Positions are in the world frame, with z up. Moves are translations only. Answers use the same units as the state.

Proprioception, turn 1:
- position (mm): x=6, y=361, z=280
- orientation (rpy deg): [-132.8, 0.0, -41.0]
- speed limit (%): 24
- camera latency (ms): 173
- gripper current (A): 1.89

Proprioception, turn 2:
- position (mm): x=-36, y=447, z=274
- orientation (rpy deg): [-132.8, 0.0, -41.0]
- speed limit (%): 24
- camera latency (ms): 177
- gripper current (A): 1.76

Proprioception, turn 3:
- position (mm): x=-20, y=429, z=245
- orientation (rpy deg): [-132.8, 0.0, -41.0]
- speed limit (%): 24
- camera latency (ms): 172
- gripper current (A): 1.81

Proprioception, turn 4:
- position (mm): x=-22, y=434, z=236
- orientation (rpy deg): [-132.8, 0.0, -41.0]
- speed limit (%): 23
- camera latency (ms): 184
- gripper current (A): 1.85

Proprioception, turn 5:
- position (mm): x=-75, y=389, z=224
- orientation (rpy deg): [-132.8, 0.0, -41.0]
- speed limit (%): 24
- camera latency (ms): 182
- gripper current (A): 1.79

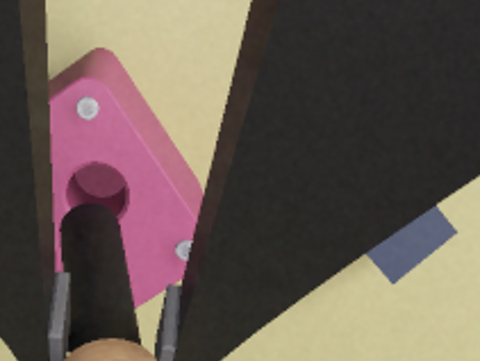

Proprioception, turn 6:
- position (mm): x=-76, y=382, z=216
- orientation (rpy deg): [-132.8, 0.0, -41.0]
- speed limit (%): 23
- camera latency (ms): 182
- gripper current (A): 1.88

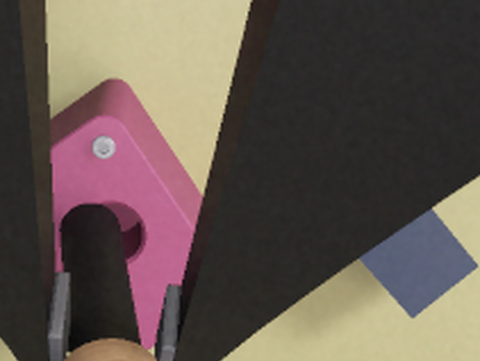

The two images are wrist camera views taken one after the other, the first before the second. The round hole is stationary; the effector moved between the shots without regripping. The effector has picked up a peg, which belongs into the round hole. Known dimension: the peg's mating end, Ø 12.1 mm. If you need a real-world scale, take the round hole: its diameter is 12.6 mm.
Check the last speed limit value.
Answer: 23%

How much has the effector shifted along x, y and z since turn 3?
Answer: x=-56, y=-47, z=-29

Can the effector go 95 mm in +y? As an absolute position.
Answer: x=-76, y=477, z=216
